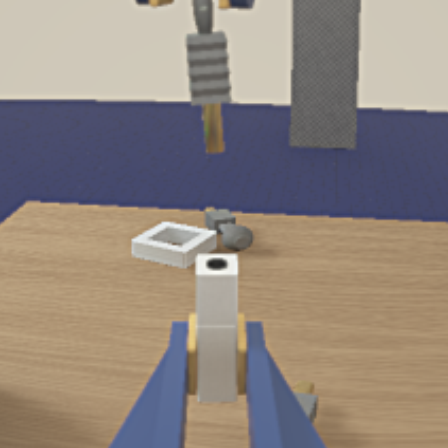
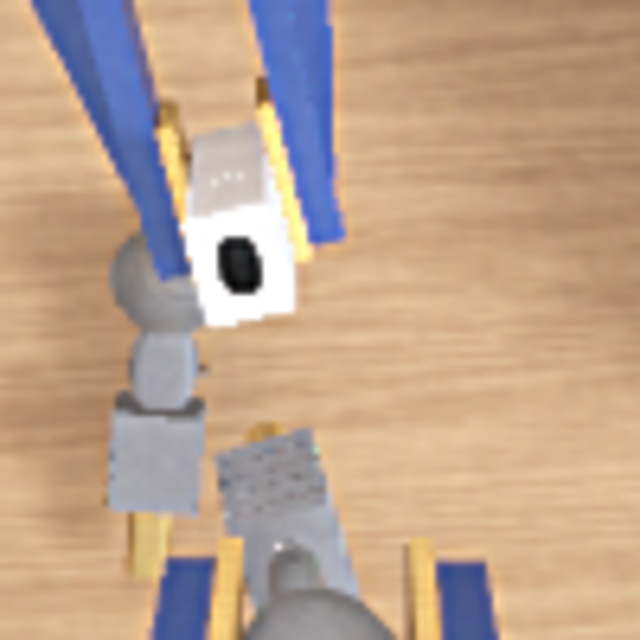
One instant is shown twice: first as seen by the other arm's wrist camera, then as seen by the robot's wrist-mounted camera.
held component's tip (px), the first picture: (215, 150)
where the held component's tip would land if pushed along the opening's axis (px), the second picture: (267, 360)
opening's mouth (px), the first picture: (216, 264)
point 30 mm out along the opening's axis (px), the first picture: (216, 146)
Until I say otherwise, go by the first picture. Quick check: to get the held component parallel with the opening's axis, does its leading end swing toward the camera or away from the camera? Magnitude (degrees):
away, 2°
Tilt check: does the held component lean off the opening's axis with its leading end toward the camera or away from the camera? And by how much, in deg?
toward, 2°
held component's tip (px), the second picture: (269, 450)
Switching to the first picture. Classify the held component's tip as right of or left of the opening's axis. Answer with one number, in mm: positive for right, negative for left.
-0.4
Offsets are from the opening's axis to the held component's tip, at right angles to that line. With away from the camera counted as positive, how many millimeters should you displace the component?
-12.0 mm
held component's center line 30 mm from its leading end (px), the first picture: (205, 31)
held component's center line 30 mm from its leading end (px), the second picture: (299, 582)
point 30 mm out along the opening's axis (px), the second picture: (237, 361)
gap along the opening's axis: 26.1 mm
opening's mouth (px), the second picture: (239, 265)
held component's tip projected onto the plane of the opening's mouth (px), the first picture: (215, 246)
